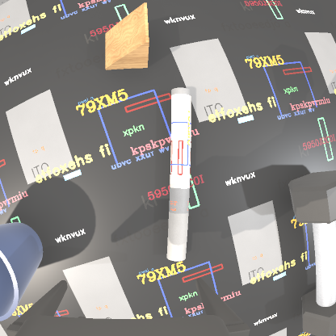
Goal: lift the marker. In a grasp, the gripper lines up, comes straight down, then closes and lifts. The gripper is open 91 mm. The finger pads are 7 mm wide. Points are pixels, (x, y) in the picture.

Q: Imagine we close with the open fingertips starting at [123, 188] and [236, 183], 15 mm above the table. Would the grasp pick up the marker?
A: No.
